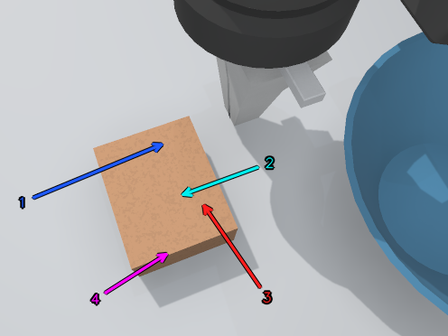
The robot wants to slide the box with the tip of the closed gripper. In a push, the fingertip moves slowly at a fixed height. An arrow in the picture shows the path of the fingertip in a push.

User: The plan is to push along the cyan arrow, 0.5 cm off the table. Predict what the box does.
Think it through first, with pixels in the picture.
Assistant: The push goes from [257, 167] to [183, 194].
In the picture, it goes mostly left.
The center of mass is at [164, 194]. Projected to the push's height, it's at [166, 200].
The push's line passes through the center of mass.
Pushing left, through the center of mass, slides it with almost no turn.
Answer: It slides along with almost no turn.
